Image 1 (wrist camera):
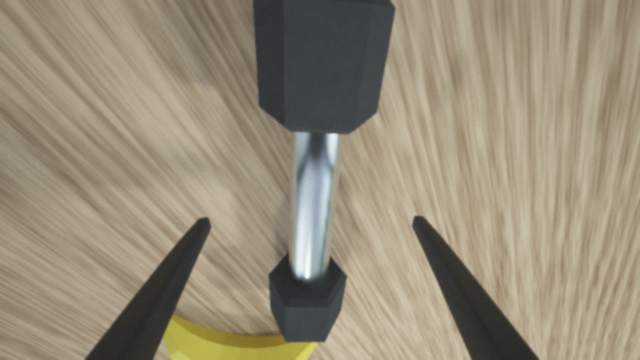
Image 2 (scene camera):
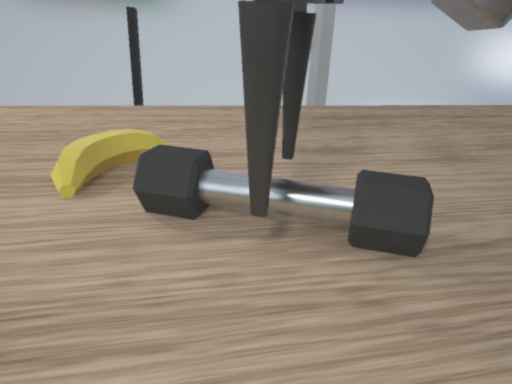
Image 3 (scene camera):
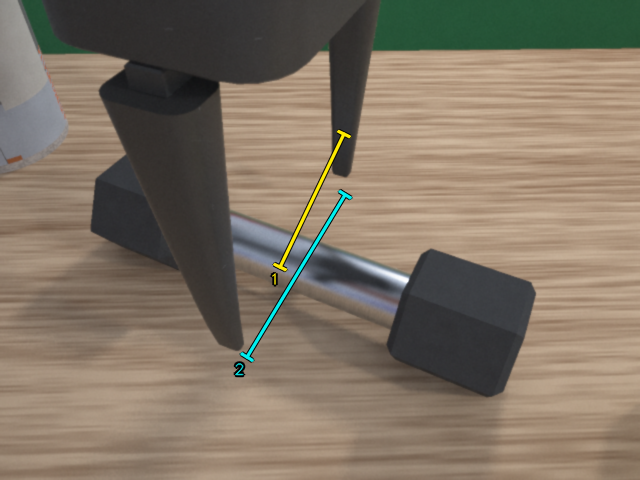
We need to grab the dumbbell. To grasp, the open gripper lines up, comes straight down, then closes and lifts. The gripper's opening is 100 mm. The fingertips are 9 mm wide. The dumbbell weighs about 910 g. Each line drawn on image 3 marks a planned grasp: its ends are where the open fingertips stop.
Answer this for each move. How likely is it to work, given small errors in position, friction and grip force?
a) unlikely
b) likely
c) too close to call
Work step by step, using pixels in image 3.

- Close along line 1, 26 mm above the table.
Open fingertips: (280, 267) and (343, 134)
Way in: a finger hits the dumbbell at (286, 261).
Answer: a
